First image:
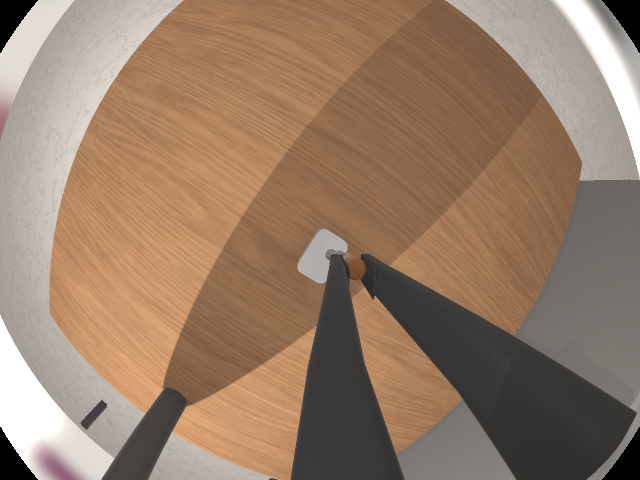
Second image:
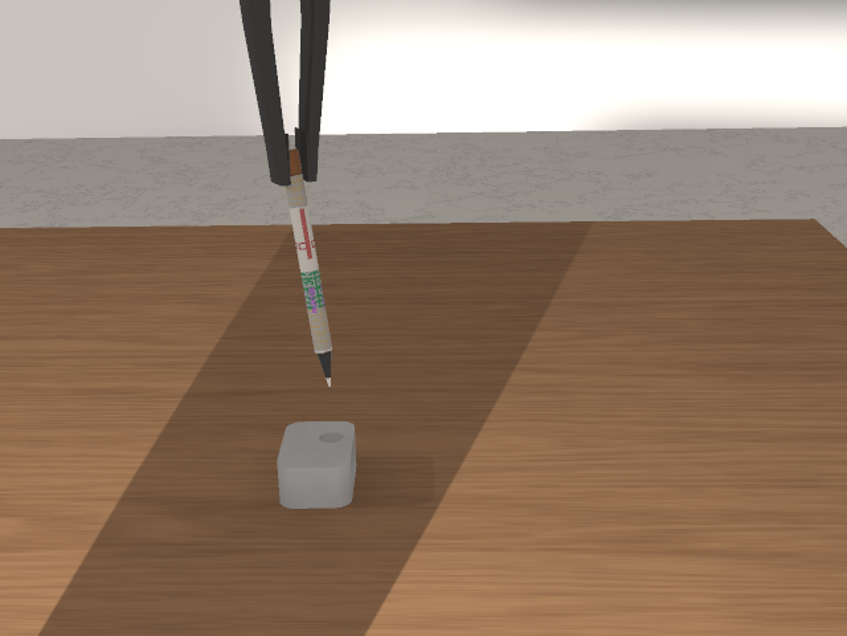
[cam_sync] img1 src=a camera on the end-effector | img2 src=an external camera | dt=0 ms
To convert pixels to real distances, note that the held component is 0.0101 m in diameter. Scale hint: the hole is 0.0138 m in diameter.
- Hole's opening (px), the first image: (331, 254)
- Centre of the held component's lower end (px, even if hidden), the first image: (337, 254)
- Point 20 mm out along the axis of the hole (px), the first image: (333, 258)
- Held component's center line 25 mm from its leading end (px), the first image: (339, 256)
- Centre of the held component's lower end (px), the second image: (329, 386)
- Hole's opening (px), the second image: (331, 437)
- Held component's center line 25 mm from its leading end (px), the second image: (322, 344)
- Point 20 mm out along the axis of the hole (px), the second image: (329, 405)
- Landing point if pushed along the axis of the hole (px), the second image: (332, 432)
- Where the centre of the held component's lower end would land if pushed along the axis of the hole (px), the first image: (334, 250)

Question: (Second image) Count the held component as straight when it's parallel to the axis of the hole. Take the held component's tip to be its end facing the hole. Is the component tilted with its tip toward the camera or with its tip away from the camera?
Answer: It's tilted 6° with its tip toward the camera.

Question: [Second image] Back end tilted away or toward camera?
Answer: away

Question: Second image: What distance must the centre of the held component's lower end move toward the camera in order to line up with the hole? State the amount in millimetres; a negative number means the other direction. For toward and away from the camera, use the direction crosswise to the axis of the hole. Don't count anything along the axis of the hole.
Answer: 6.8

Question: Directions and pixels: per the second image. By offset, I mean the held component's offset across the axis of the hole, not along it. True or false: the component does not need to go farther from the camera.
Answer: True

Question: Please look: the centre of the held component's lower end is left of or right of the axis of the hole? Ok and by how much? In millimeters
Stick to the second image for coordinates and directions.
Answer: 0.9 mm right

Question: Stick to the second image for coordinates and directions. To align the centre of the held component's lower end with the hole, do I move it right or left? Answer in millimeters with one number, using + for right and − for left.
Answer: -0.9

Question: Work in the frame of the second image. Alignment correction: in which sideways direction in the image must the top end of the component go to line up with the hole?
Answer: Right

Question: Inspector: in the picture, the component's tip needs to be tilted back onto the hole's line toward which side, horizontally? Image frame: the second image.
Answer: Left

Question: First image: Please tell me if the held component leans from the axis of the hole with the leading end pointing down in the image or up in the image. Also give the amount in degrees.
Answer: 8° down
